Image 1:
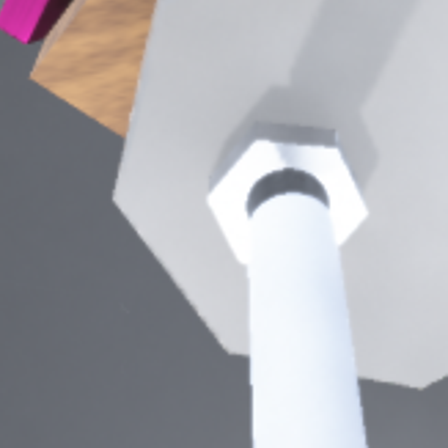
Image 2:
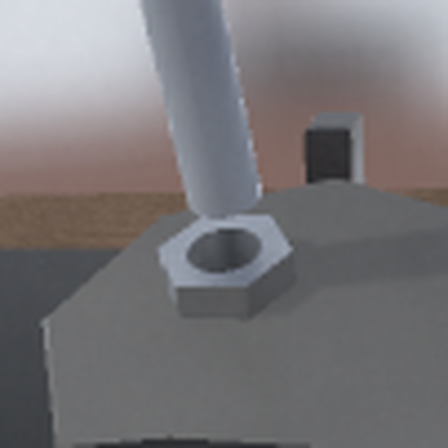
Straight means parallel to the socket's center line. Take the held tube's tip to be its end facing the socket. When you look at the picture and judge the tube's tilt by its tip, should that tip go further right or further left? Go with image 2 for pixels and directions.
The tip should go further left.
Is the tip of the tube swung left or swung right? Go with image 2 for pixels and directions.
It's swung right.
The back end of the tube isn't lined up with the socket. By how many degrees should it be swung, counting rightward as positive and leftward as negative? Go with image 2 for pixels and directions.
+2°
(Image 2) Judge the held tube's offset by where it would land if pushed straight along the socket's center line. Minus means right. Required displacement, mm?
1.6 mm
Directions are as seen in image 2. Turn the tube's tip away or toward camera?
toward
